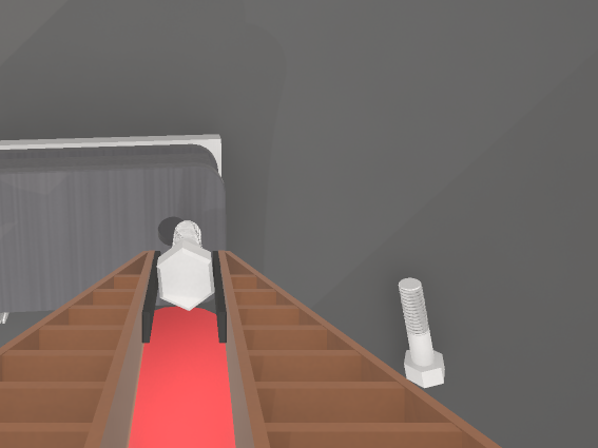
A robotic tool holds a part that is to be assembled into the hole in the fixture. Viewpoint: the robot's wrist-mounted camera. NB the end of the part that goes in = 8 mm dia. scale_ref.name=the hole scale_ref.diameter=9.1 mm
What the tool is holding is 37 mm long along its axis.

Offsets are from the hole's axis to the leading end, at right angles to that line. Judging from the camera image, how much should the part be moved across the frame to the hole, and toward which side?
4.2 mm toward the left
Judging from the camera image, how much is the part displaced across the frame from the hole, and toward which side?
4.2 mm toward the right
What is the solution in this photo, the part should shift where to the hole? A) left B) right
A
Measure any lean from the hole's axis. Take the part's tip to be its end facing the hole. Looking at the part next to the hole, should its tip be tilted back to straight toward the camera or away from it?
Its tip should be tilted back toward the camera.
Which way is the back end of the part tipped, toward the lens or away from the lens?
Toward the lens
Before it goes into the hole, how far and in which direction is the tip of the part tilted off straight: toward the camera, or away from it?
8° away from the camera
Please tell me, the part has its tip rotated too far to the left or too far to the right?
Too far to the right.
